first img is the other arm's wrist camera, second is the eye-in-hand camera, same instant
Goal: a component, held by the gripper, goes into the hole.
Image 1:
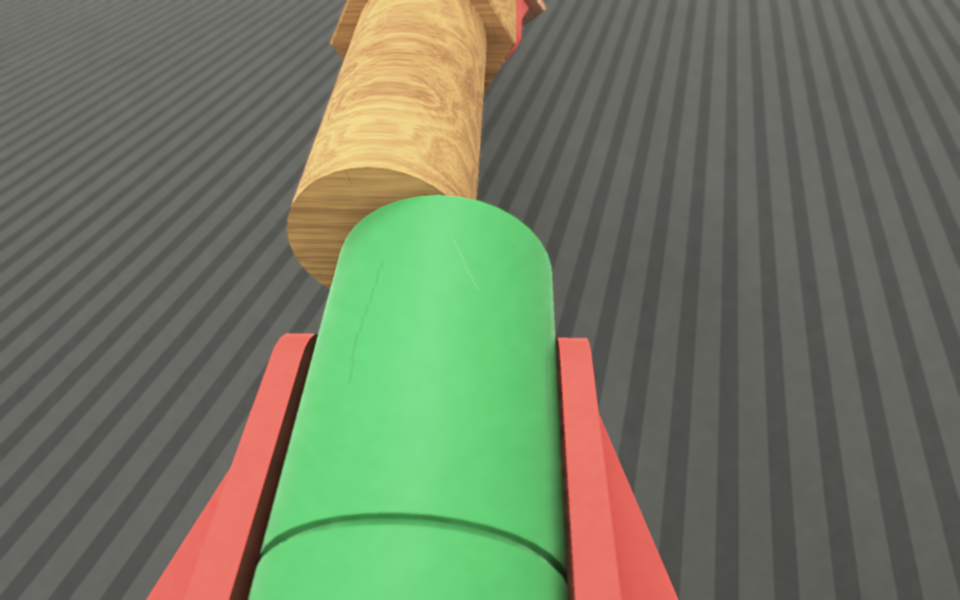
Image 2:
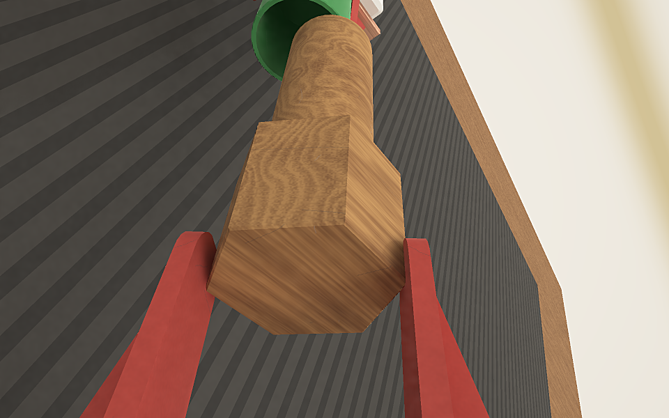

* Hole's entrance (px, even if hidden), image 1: (445, 277)
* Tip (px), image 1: (380, 243)
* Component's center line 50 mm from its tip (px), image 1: (412, 90)
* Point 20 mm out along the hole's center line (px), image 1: (453, 205)
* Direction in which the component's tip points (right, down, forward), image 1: [-0.03, 0.73, -0.69]
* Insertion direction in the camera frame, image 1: [-0.03, 0.73, -0.69]
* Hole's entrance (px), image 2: (299, 43)
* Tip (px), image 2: (331, 55)
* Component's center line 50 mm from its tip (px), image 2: (322, 131)
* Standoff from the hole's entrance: 1 mm
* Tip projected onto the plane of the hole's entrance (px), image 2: (331, 54)
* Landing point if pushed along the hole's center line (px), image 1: (380, 247)

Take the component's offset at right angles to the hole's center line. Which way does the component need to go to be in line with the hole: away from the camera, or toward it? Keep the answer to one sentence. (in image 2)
It needs to go toward the camera.

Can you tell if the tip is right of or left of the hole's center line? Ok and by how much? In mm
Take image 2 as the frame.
Right, 13 mm

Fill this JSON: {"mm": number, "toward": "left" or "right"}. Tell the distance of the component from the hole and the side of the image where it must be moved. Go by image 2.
{"mm": 13, "toward": "left"}

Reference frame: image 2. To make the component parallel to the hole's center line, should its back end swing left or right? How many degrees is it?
0°

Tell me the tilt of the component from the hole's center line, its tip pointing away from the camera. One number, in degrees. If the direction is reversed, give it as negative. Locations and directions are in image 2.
0

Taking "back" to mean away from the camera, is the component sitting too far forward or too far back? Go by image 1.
too far forward

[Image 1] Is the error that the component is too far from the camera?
No
